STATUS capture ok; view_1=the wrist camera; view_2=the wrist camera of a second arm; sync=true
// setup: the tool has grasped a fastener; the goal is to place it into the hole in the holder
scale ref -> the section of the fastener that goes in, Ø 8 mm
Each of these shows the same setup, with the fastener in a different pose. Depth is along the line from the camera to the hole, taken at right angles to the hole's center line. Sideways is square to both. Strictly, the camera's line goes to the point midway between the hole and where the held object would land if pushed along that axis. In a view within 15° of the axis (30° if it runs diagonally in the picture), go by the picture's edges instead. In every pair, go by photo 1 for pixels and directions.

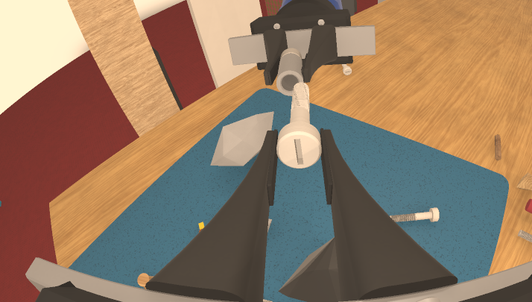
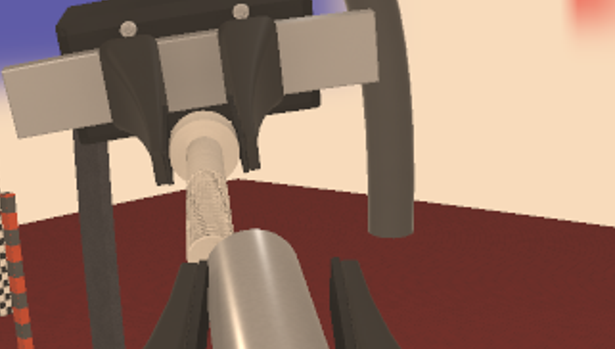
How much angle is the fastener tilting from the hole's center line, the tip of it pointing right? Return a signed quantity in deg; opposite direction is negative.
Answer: 2
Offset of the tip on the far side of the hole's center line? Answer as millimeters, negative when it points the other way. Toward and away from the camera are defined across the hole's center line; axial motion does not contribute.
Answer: 0.3
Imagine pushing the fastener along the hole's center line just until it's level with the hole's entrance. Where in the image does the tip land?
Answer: [300, 83]

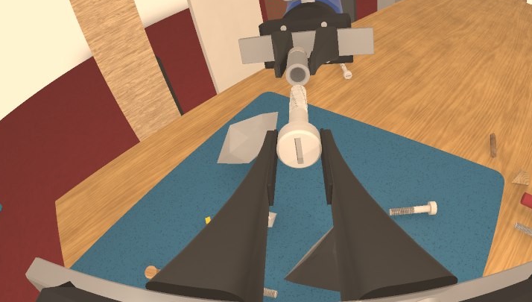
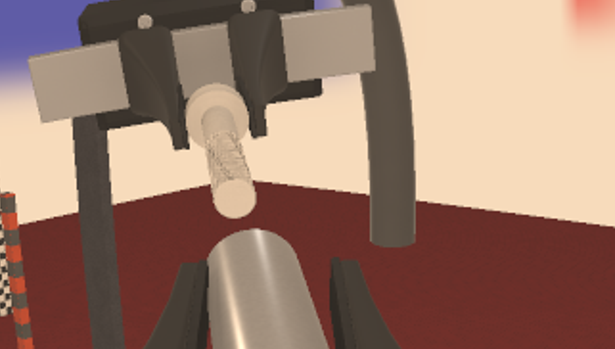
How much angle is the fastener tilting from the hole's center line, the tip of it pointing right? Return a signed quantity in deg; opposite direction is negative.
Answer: 0
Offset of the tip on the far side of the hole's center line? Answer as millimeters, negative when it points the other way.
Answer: 0.0
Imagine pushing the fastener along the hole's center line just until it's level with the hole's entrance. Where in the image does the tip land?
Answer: [297, 75]

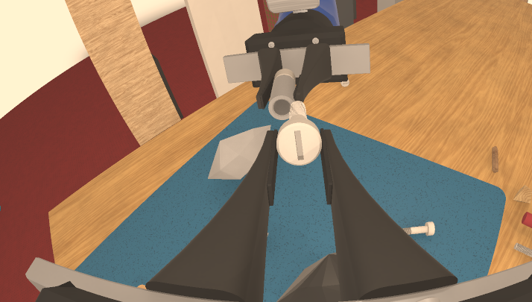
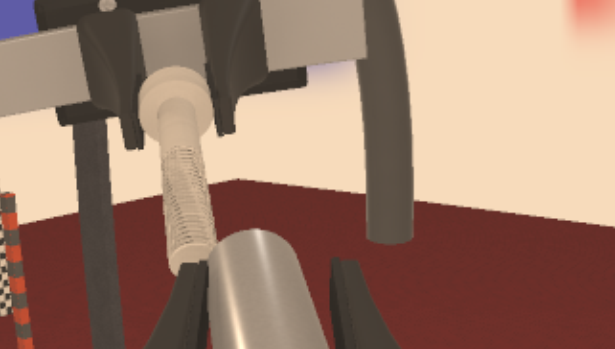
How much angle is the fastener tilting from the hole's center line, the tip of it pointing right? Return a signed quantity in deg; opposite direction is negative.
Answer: 0
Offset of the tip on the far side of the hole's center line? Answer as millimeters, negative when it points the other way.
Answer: -1.9
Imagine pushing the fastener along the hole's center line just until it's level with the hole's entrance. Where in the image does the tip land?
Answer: [297, 105]

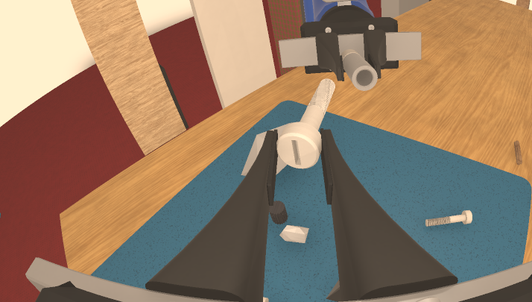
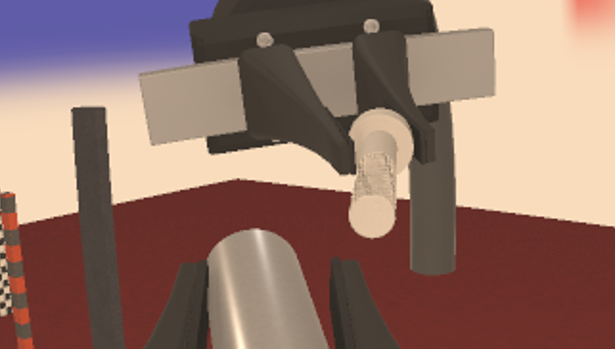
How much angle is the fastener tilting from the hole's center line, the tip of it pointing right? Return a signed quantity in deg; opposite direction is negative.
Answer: 18
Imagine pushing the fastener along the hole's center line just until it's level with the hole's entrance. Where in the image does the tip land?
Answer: [325, 78]
